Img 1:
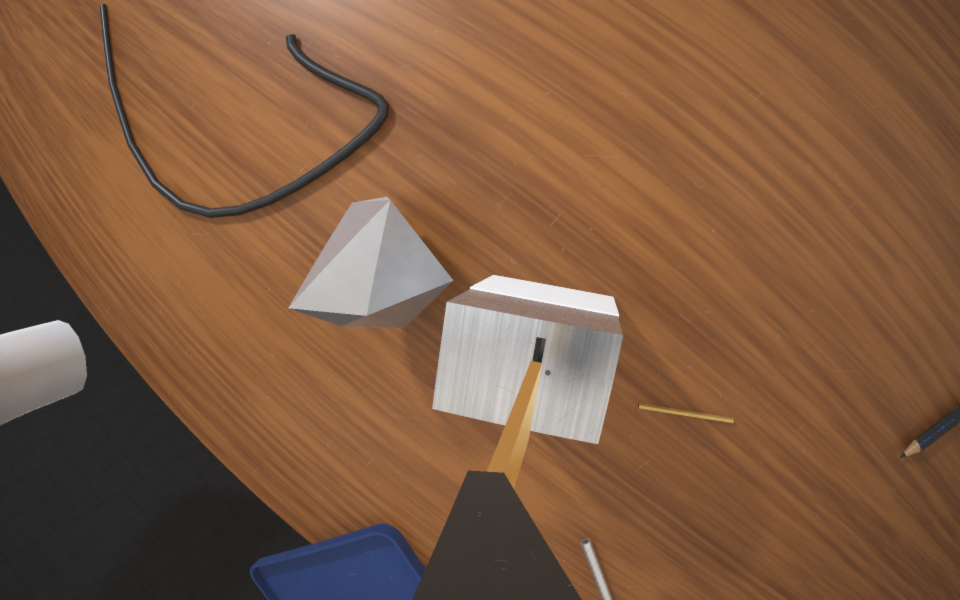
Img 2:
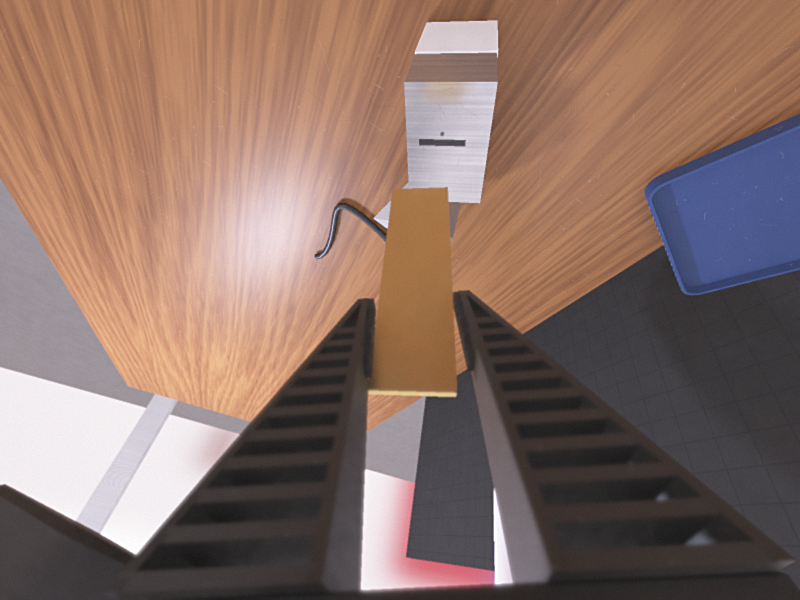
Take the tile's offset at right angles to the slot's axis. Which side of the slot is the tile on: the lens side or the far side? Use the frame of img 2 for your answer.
the lens side

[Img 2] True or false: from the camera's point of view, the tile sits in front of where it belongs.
True

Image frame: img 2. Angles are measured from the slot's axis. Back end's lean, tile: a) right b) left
a

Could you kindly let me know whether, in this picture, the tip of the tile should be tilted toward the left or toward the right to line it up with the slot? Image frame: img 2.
The tip should be tilted toward the right.

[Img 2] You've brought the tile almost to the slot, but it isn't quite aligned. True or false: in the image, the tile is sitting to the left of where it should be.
True

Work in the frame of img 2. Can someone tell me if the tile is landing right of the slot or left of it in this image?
It's landing left of it.

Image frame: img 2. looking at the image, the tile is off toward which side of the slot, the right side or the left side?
the left side
